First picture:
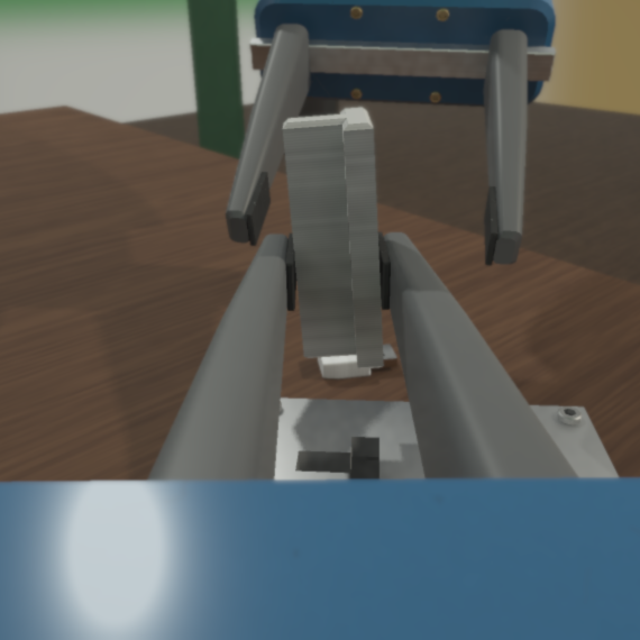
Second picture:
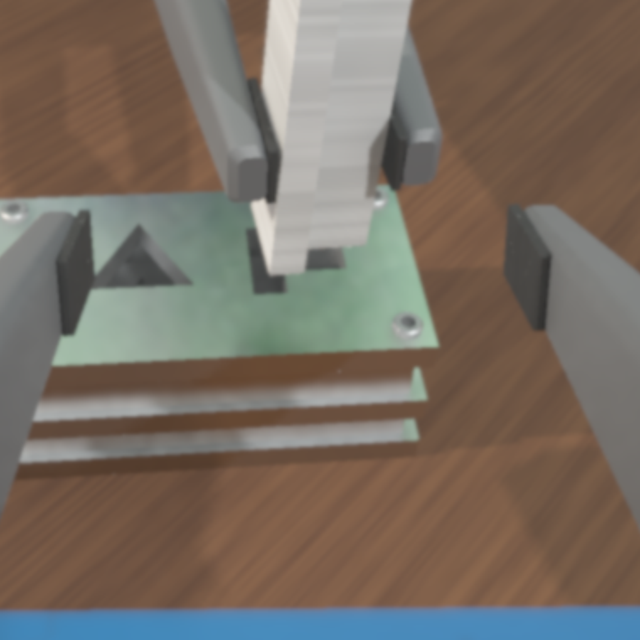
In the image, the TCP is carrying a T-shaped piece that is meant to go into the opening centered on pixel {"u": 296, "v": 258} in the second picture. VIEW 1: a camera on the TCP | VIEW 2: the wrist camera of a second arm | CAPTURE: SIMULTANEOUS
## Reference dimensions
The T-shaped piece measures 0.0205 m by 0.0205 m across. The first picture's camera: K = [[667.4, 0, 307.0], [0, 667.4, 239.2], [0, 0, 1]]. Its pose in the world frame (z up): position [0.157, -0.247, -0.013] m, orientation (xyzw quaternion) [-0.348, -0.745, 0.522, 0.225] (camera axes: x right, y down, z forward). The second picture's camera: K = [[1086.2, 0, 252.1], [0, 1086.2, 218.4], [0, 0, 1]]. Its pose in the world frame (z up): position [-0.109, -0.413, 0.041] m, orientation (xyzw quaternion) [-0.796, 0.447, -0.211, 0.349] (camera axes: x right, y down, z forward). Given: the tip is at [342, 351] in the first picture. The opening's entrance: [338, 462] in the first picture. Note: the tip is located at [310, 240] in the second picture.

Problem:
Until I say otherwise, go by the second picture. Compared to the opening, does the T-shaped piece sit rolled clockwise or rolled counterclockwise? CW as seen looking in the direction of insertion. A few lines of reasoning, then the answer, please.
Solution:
Across its tip, its midline runs from [265, 243] to [355, 238]
Matched to the opening, that would run from [265, 240] to [355, 240]
So it's rolled about 5° counterclockwise
So: Counterclockwise
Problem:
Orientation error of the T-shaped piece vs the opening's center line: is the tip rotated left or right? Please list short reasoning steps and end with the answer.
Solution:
Tip at [310, 240]
50 mm back along its center line: [342, 16]
If it were straight, that would be at [328, 20]
The difference has a component of 13.1 px right
At about 6.01 px/mm, that's 13.1 / 6.01 = 2.2 mm
Its top leans asin(2.2 / 50) = 3° that way, so its tip points left
So: Left
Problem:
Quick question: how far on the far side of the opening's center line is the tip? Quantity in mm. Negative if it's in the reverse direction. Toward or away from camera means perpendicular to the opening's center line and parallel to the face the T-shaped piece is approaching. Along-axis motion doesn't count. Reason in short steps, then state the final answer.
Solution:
The second picture: tip at [310, 240], opening at [296, 258]
The first picture: tip at [342, 351], opening at [338, 462]
Let g be the gap along the axis, d the offset away from the second picture's camera, and s the offset to the right in the second picture
s ≈ 2.6 mm
In the second picture it looks 3.7 mm out along the axis: 0.72 g + 0.69 d - 0.01 s = 3.7
In the first picture it looks 28.4 mm out along the axis: 0.78 g - 0.61 d + 0.15 s = 28.4
Solving: g = 22.1 mm, d = -17.7 mm
So: -17.7
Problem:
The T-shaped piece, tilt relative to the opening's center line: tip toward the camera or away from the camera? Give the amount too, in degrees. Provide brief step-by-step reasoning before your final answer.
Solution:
If it were straight, the T-shaped piece would be seen about 47° from end-on
It's seen about 49° from end-on
Its top leans 49 - 47 = 2° away from the camera, so its tip points toward the camera
So: Toward, 2 degrees
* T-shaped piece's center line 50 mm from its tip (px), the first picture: [330, 173]
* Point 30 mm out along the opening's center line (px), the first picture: [336, 360]
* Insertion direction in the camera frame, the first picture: [0.03, 0.94, 0.35]
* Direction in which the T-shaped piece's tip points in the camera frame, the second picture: [-0.07, 0.76, 0.64]
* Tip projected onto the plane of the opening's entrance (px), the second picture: [304, 317]
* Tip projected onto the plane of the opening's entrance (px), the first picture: [343, 420]
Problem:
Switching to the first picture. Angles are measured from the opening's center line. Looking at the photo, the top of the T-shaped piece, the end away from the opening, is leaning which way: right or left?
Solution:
left
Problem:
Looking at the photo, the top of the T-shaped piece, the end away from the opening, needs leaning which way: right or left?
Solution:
right
